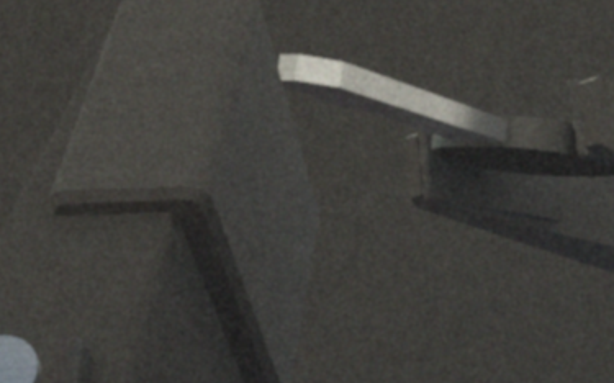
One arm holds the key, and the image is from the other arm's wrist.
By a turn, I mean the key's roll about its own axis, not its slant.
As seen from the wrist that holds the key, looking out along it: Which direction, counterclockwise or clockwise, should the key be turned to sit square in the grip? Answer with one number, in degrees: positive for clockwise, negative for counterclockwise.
+15

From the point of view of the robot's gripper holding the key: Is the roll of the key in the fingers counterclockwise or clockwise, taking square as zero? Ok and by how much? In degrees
counterclockwise, 15°
